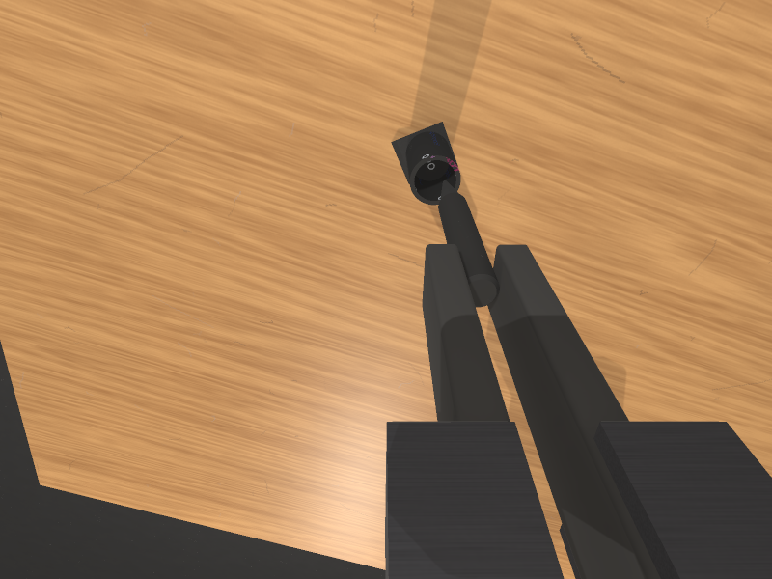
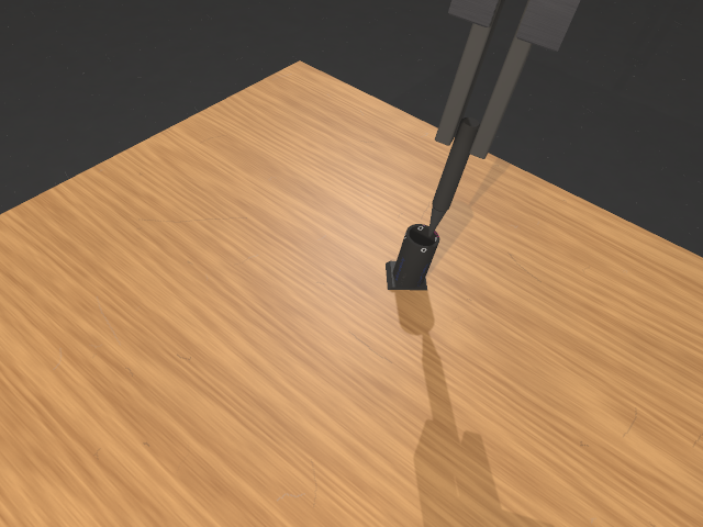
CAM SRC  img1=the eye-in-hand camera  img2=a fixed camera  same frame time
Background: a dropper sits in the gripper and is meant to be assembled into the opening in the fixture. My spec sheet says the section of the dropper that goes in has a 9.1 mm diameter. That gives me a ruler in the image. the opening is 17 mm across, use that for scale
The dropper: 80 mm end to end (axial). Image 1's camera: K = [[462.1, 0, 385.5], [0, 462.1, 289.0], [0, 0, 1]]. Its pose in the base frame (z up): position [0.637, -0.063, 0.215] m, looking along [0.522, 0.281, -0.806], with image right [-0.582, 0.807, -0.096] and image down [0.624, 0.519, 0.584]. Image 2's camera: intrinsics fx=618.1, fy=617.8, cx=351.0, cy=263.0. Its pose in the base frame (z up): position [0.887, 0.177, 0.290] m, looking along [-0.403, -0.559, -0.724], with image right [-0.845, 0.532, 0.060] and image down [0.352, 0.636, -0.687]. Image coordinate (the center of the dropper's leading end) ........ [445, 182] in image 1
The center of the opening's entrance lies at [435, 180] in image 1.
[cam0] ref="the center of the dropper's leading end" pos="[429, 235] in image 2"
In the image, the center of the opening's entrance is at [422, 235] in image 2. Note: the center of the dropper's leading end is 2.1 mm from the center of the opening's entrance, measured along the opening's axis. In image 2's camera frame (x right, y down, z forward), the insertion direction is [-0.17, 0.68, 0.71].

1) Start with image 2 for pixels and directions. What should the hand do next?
Shift the dropper 4 mm to the left. Then push it straight in.
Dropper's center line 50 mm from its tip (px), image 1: [463, 239]
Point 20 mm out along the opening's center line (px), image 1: [440, 200]
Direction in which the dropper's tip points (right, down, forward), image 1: [-0.01, -0.55, 0.84]
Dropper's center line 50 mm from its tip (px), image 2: [454, 169]
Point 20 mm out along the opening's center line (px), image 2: [431, 211]
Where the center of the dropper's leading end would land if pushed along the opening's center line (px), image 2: [428, 238]
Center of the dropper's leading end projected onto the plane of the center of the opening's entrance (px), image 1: [444, 180]
